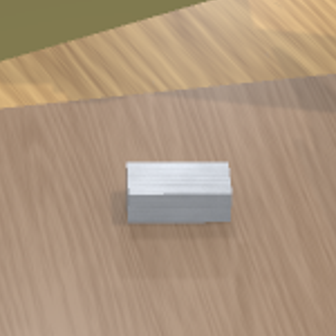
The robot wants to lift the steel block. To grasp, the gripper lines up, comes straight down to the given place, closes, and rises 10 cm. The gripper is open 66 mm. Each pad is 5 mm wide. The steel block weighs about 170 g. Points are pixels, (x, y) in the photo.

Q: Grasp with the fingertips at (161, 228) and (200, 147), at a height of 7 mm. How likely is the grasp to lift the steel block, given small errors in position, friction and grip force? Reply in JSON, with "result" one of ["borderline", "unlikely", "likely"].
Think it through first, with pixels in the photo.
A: Way in: clear.
The fingers overlap it by 11 mm from their tips.
Width at the pads: 26 mm
Once gripped, the pads press on it about 15° from head-on.
Weight: about 170 g
Center of mass: (178, 192), 0 mm horizontally from the middle of where it's gripped
The pads can hold that.
Answer: {"result": "likely"}
